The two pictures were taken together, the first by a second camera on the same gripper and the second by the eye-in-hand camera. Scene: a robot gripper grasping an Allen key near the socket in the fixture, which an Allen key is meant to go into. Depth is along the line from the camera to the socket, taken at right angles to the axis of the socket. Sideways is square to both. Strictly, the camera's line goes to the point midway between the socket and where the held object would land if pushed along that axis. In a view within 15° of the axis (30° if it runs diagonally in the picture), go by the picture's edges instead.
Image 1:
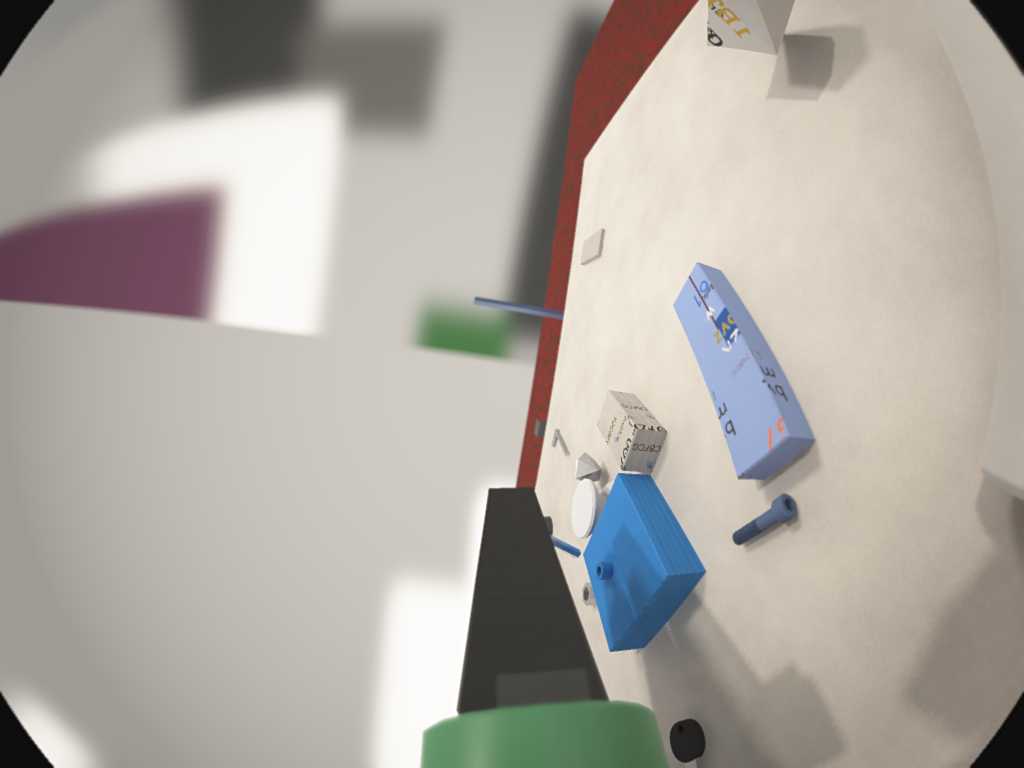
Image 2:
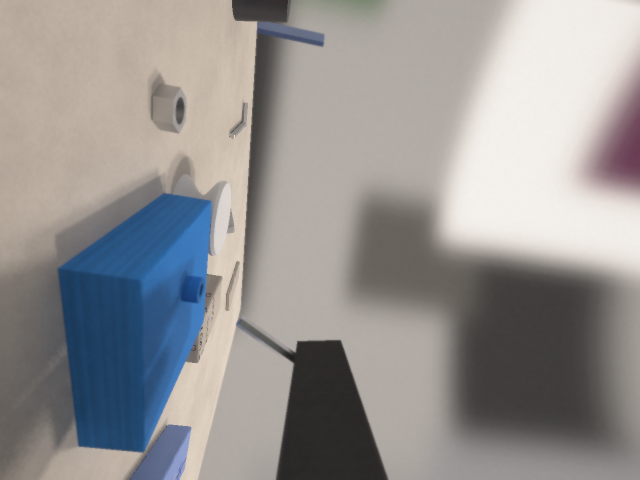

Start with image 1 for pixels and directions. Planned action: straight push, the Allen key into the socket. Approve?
Not yet. Swing the Allen key's back end 17° toward the bottom of the picture and 27° away from the viewer, pivoting on its tip. Shift the Allen key 8 mm toward the bottom of the picture and 7 mm away from the viewer. Then guide it straight in.
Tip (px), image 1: (577, 554)
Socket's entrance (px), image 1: (599, 570)
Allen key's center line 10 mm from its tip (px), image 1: (562, 546)
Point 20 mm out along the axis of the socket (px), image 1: (557, 570)
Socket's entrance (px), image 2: (201, 290)
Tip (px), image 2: (239, 320)
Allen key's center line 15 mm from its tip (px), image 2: (272, 343)
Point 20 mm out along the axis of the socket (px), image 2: (261, 298)
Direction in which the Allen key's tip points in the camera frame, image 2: [-0.75, -0.62, -0.23]
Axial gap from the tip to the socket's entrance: 13 mm
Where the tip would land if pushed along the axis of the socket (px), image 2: (200, 315)
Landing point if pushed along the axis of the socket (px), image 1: (606, 554)
